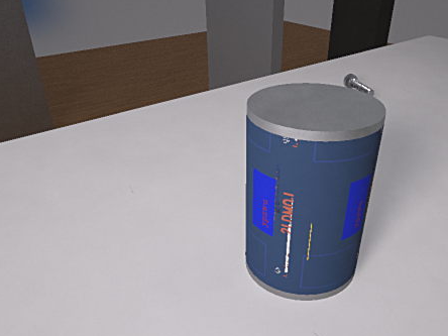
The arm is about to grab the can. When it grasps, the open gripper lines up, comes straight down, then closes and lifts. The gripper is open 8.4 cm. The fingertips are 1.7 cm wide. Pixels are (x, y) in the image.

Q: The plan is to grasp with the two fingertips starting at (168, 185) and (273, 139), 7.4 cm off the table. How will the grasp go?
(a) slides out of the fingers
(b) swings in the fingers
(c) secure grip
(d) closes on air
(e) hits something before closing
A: e
